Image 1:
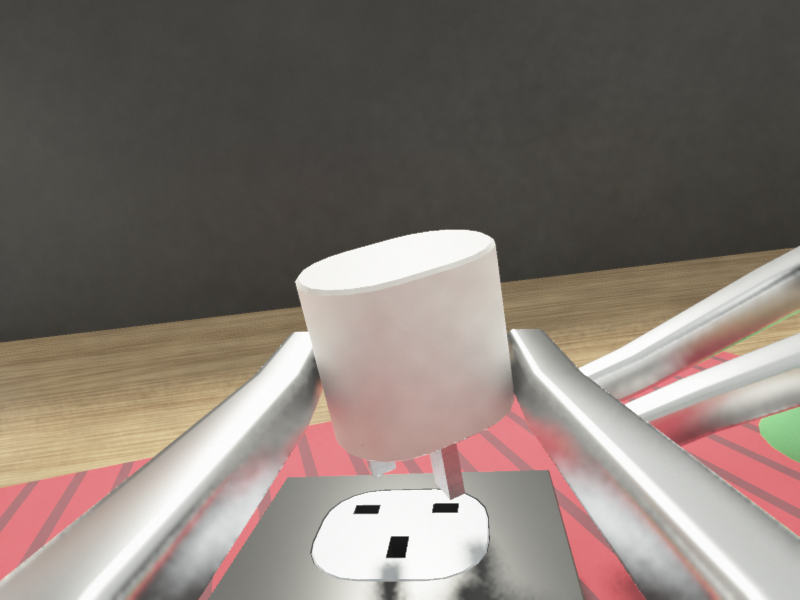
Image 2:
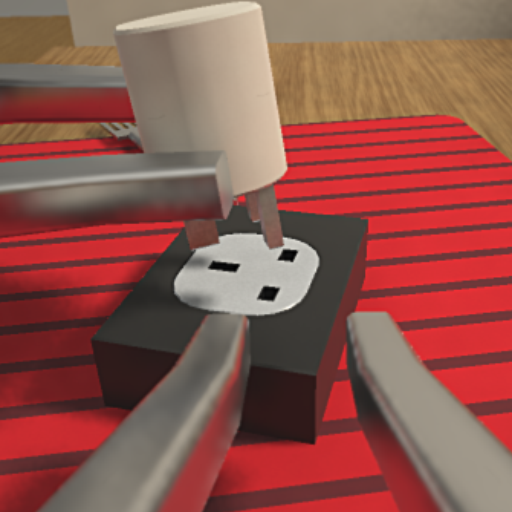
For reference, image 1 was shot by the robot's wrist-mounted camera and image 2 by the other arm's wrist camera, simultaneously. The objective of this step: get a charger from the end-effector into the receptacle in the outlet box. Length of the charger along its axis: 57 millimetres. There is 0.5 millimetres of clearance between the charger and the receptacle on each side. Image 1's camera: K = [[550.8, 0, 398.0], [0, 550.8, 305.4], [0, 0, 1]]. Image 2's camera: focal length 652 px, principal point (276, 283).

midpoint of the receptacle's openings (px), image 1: (401, 528)
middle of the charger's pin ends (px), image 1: (436, 473)
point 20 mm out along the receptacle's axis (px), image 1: (393, 457)
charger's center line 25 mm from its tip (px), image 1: (419, 386)
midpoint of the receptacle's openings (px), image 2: (248, 269)
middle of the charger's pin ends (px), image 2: (231, 238)
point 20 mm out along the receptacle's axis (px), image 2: (244, 208)
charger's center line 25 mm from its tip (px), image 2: (212, 149)
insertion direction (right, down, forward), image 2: [0.02, 0.84, 0.54]
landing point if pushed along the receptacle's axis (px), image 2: (234, 287)
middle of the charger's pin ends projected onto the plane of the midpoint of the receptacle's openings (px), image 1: (441, 529)

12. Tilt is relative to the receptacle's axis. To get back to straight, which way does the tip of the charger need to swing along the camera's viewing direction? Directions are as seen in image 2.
Away from the camera

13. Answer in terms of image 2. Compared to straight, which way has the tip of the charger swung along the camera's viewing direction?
Toward the camera

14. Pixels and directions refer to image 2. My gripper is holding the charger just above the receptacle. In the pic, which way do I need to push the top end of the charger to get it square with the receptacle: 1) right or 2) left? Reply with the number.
1

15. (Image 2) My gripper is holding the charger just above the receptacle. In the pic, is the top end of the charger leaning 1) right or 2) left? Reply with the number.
2

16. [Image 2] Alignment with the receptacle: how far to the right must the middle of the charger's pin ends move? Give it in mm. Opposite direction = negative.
4.1

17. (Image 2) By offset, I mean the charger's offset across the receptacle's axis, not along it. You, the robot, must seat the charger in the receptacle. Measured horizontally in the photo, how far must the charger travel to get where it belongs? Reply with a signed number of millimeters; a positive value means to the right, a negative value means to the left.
+4.1 mm

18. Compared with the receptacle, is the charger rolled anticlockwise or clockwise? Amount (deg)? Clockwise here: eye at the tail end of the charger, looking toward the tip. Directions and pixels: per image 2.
29 deg anticlockwise

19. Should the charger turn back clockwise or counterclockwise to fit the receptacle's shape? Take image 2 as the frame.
clockwise

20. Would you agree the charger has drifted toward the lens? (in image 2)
Yes

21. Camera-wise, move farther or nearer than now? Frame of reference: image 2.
Farther
